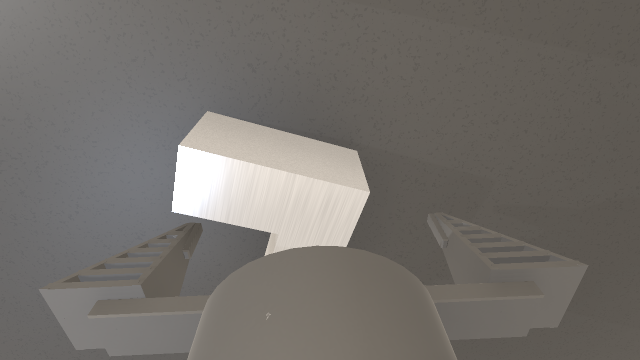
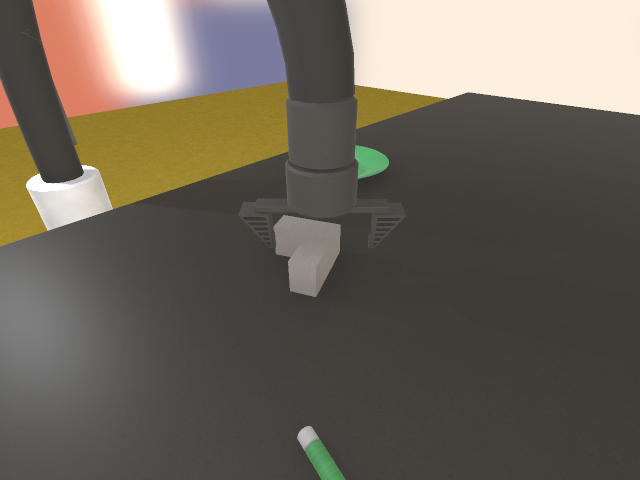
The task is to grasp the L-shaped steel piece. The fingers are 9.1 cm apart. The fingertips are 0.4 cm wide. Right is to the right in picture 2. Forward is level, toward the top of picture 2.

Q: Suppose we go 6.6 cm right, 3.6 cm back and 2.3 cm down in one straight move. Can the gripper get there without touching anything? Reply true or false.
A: false
